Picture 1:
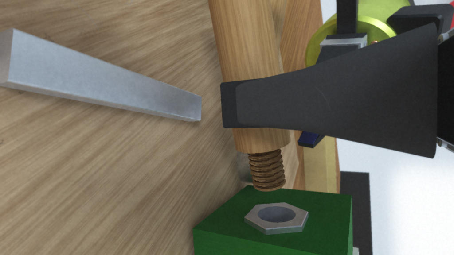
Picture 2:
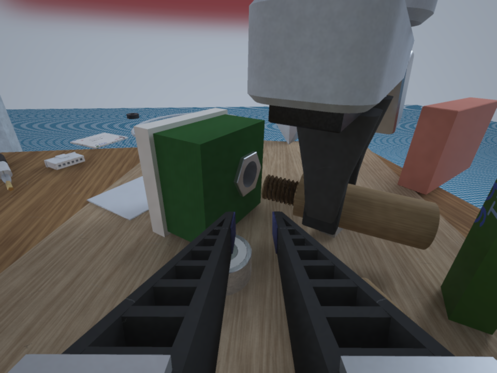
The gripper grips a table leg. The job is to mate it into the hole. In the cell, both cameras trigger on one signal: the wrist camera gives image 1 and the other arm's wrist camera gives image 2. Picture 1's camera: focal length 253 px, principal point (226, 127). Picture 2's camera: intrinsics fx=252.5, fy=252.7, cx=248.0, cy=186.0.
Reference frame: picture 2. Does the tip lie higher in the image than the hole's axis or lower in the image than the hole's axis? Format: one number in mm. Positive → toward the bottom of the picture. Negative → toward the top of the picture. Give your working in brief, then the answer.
Tip at (265, 186), hole at (250, 174)
Gap along the axis ≈ 12.9 mm
Pushed straight in, it lands at (247, 181)
Its miss has a component of 7.3 px toward the bottom of the picture
Scale that way ≈ 1.56 px/mm
Offset = 7.3 / 1.56 = 4.7 mm
Answer: 4.7
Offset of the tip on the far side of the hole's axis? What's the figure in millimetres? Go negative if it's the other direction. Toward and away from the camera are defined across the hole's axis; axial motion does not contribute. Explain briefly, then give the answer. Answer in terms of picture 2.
Picture 2: tip at (265, 186), hole at (250, 174)
Picture 1: tip at (269, 184), hole at (276, 213)
Let g be the gap along the axis, d the offset away from picture 2's camera, and s the offset downward in picture 2
s ≈ 4.7 mm
In picture 2 it looks 11.0 mm out along the axis: 0.89 g + 0.46 d - 0.01 s = 11.0
In picture 1 it looks 13.4 mm out along the axis: 0.91 g - 0.28 d + 0.29 s = 13.4
Solving: g = 12.9 mm, d = -1.0 mm
Answer: -1.0
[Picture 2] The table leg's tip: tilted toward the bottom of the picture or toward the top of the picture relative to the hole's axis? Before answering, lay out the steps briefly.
Tip at (265, 186)
50 mm back along its center line: (350, 207)
If it were straight, that would be at (349, 210)
The difference has a component of 3.3 px toward the top of the picture
At about 1.84 px/mm, that's 3.3 / 1.84 = 1.8 mm
Its back end leans asin(1.8 / 50) = 2° that way, so its tip points toward the bottom of the picture
Answer: Down
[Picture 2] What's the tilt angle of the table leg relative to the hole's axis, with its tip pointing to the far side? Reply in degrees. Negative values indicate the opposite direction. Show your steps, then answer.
If it were straight, the table leg would be seen about 67° from end-on
It's seen about 77° from end-on
Its back end leans 77 - 67 = 10° to the far side, so its tip points to the near side
Answer: -10
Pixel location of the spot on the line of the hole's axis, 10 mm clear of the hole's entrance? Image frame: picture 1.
(275, 193)
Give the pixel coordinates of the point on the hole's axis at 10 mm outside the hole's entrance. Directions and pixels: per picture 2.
(263, 178)
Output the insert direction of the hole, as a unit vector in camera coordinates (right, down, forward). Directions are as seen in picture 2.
[-0.85, -0.25, 0.45]
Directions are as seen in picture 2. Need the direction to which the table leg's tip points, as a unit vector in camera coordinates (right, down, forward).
[-0.93, -0.23, 0.29]
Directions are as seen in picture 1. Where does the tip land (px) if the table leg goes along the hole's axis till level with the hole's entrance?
(270, 210)
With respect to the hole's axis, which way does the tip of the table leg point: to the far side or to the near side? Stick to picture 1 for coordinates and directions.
Far side
